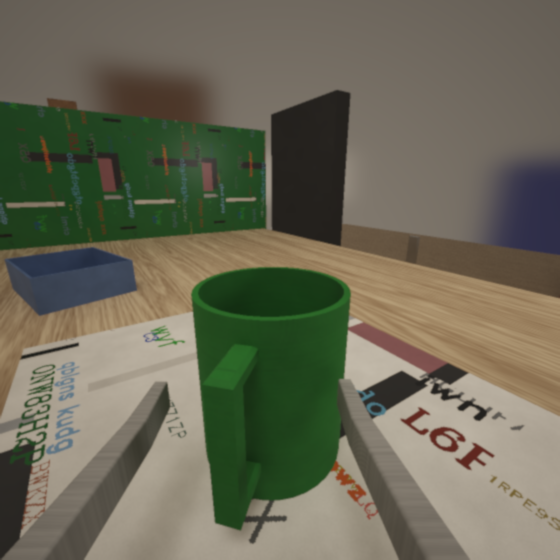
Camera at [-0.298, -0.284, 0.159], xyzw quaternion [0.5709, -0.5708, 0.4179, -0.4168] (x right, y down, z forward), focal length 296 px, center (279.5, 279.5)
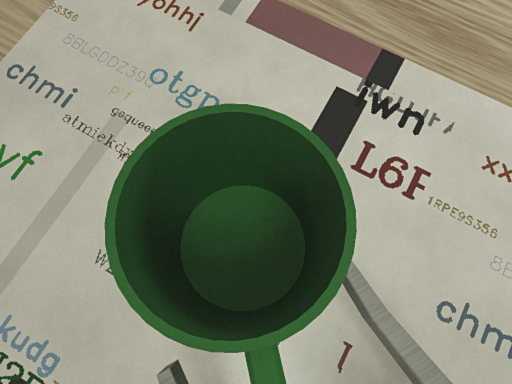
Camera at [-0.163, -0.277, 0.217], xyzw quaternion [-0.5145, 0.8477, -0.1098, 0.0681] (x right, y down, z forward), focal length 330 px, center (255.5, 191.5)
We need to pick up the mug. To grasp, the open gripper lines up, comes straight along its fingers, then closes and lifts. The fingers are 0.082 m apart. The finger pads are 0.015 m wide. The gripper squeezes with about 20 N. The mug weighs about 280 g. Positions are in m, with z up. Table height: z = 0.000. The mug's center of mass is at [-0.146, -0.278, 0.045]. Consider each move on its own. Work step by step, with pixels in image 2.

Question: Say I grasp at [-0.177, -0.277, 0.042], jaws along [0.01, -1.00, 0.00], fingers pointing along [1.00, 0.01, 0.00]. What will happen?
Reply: Open fingertips: [195, 346] and [338, 266]
Their height above the table: 0.042 m
Way in: clear.
The fingers overlap it by 0.033 m from their tips.
Width at the pads: 0.043 m
Once gripped, the pads press on it head-on.
Weight: about 280 g
Center of mass: [242, 248]
The pads can hold that.
Answer: It's held firmly, and lifts cleanly.

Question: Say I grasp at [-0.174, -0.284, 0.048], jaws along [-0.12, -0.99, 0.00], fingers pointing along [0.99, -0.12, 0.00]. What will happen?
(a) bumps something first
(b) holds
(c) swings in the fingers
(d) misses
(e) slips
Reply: Open fingertips: [199, 325] and [354, 264]
Their height above the table: 0.048 m
Way in: clear.
The fingers overlap it by 0.038 m from their tips.
Width at the pads: 0.011 m
Once gripped, the pads press on it head-on.
Weight: about 280 g
Center of mass: [242, 248]
The pads can hold that.
Answer: b
